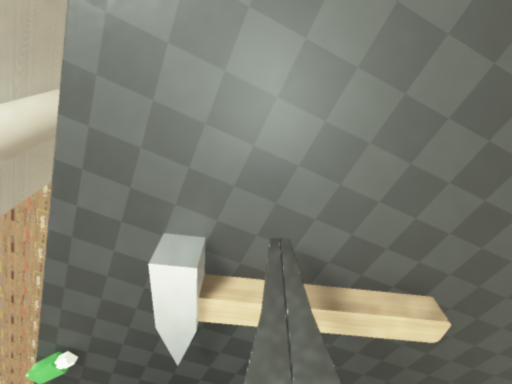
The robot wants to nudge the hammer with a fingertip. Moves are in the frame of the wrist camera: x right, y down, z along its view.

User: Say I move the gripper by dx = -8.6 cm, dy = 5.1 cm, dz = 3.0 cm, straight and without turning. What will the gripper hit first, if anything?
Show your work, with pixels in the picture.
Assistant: Path of the gripper's tip: (279, 240) to (155, 304)
Height above the table: 2.3 cm to 2.4 cm
After 5.5 cm, a finger hits the hammer at (196, 282).
Answer: The hammer
